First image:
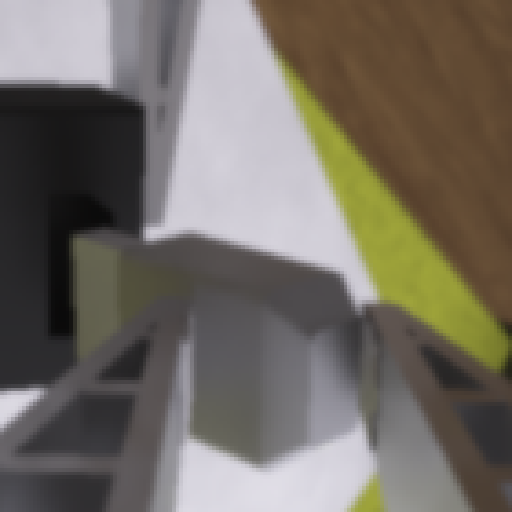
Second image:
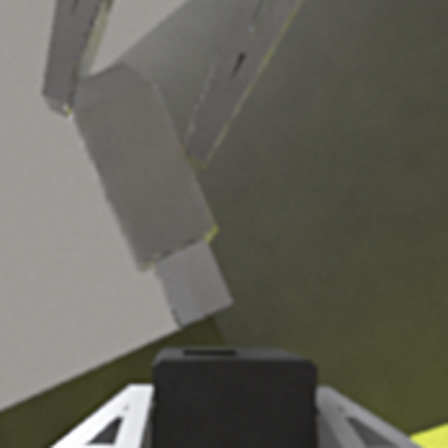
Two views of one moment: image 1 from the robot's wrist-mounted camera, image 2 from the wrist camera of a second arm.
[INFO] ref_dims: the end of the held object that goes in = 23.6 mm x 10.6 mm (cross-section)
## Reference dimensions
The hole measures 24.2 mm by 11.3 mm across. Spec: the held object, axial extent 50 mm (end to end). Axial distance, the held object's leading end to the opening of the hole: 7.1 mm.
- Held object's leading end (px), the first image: (101, 301)
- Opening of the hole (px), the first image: (81, 266)
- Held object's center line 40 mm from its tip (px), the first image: (283, 365)
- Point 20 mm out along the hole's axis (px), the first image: (114, 298)
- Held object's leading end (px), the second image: (203, 316)
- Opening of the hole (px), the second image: (211, 352)
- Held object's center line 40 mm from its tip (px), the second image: (121, 129)
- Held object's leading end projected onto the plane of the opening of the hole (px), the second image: (203, 351)
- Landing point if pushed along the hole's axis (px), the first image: (89, 289)

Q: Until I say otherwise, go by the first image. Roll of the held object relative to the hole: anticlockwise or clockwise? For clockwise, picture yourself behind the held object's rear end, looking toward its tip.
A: Anticlockwise

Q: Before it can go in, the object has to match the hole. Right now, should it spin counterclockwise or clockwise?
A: clockwise

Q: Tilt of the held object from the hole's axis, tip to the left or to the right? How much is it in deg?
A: Left, 24°

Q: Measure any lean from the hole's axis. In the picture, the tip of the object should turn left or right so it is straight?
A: right

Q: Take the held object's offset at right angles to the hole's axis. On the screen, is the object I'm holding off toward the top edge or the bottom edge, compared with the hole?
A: bottom

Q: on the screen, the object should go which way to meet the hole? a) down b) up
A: b

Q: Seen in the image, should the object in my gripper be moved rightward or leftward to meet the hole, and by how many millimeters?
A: Leftward, 1.3 mm

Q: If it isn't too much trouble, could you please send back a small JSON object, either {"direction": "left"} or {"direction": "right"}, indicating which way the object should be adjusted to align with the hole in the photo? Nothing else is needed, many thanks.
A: {"direction": "left"}
